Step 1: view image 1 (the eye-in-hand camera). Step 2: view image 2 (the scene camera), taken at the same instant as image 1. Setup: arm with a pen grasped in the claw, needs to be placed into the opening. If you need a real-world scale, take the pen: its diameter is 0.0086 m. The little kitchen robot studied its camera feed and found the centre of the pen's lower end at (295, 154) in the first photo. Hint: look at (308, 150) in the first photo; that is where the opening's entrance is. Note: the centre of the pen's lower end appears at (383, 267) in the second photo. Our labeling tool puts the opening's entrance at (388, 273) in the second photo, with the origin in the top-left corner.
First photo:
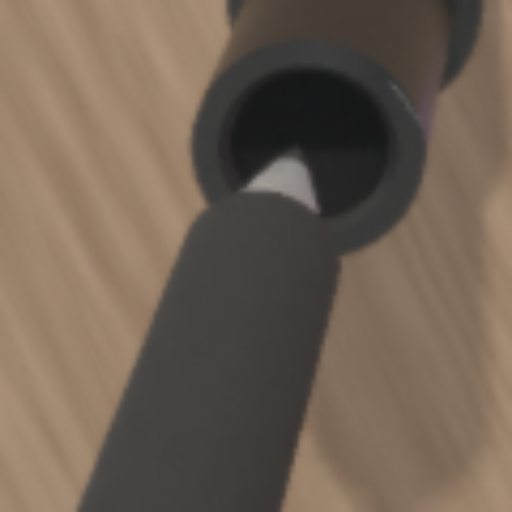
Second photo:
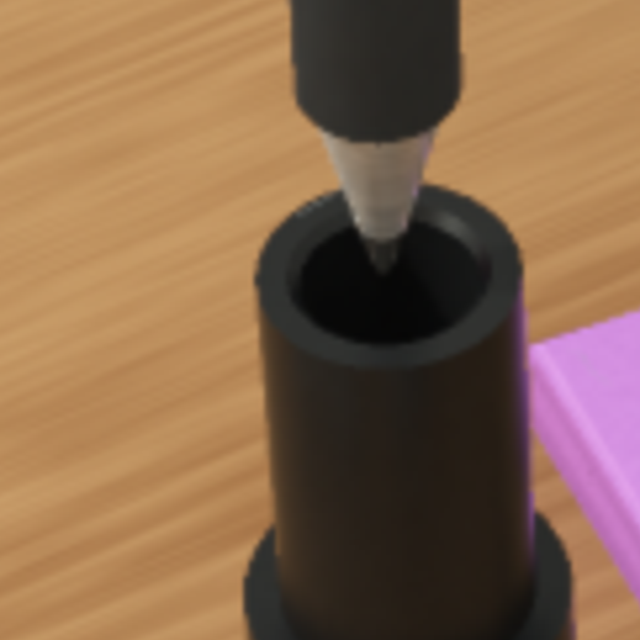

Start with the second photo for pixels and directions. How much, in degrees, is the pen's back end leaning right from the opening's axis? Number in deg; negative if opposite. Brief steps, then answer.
Leading end at (383, 267)
10 mm back along its center line: (379, 127)
If it were straight, that would be at (375, 127)
The difference has a component of 3.9 px right
At about 19.6 px/mm, that's 3.9 / 19.6 = 0.2 mm
Its back end leans asin(0.2 / 10) = 1° that way, so its leading end points left
So: 1
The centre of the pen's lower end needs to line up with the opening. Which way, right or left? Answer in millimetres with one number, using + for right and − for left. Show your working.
Leading end at (383, 267), opening at (388, 273)
Gap along the axis ≈ 1.1 mm
Pushed straight in, it lands at (384, 281)
Its miss has a component of 4.6 px left
Scale that way ≈ 19.19 px/mm
Offset = 4.6 / 19.19 = 0.2 mm
So: 0.2
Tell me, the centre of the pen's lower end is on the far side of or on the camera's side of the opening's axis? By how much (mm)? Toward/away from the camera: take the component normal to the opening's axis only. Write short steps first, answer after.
The second photo: leading end at (383, 267), opening at (388, 273)
The first photo: leading end at (295, 154), opening at (308, 150)
Let g be the gap along the axis, d the offset away from the second photo's camera, and s the offset to the right in the second photo
s ≈ -0.2 mm
In the second photo it looks 0.3 mm out along the axis: 0.71 g + 0.7 d = 0.3
In the first photo it looks -0.6 mm across the axis (right is positive): 0.97 d + 0.24 s = -0.6
Solving: g = 1.0 mm, d = -0.6 mm
So: 0.6 mm to the camera's side
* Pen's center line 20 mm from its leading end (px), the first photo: (237, 334)
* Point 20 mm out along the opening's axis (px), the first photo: (255, 322)
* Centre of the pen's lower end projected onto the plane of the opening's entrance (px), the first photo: (298, 146)
